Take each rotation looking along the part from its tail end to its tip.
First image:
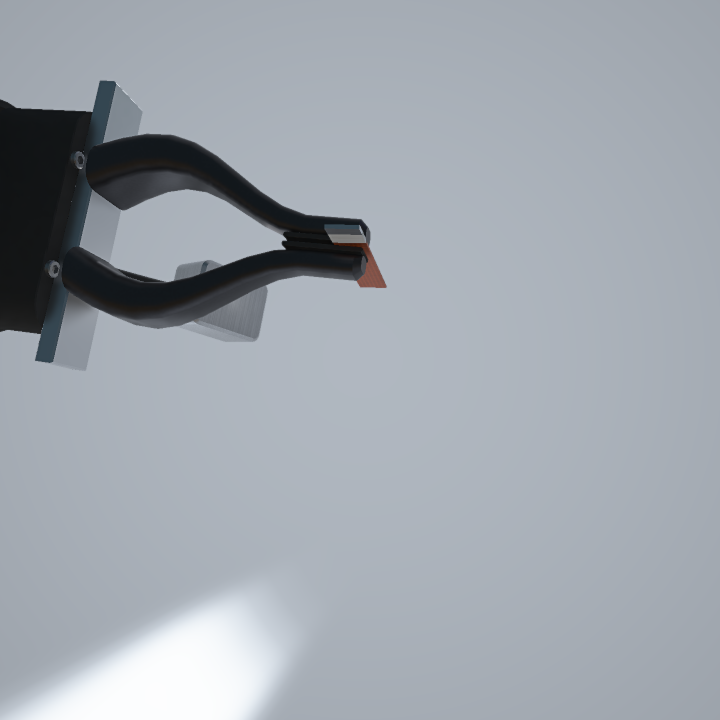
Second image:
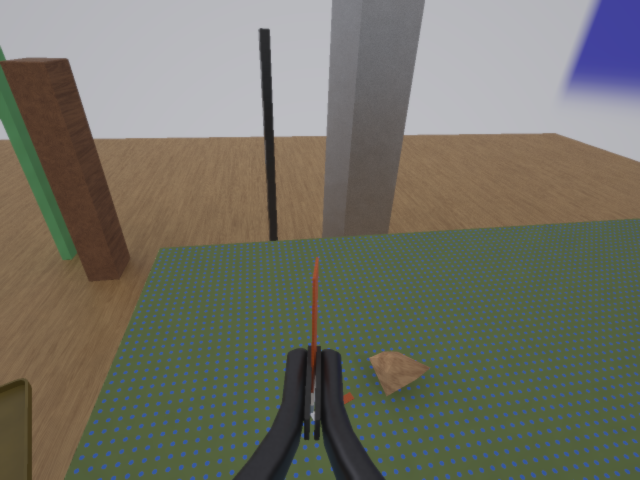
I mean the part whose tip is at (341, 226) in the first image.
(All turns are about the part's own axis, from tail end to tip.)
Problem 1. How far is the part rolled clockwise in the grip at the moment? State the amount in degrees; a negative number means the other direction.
+4

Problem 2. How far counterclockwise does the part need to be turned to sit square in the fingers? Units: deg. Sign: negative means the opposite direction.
+4
